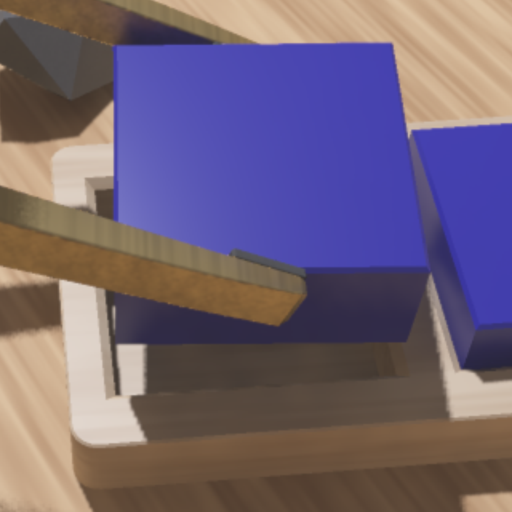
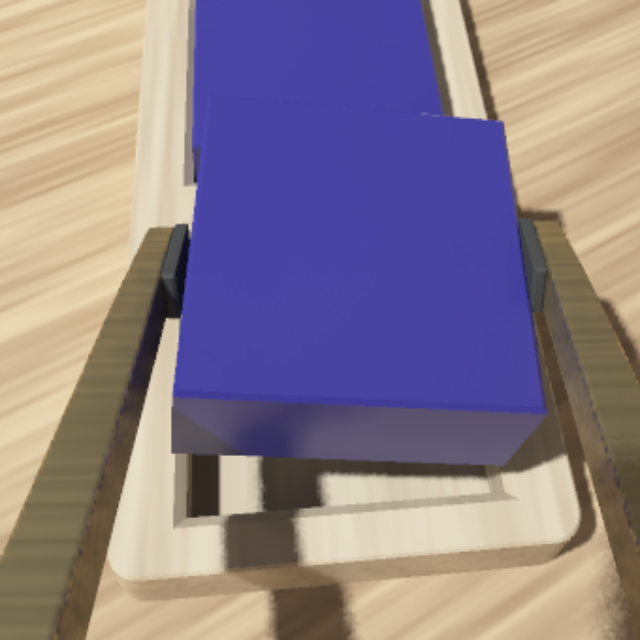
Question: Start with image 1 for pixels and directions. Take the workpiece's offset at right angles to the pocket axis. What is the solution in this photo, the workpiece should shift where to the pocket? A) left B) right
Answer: A
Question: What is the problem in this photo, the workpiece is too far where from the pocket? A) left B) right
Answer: B
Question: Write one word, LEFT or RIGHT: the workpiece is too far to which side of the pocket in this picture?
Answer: RIGHT
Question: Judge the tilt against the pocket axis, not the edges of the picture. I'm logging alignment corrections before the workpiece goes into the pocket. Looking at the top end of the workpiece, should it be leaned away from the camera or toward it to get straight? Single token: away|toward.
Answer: away
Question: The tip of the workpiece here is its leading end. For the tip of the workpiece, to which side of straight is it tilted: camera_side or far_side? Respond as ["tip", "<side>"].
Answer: ["tip", "far_side"]
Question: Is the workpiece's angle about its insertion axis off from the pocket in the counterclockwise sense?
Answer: No.
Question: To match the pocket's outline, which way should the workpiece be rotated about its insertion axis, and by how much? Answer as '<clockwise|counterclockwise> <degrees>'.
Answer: counterclockwise 5
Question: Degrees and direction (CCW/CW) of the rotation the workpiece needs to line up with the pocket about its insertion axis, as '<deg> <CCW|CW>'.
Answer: 5 CCW
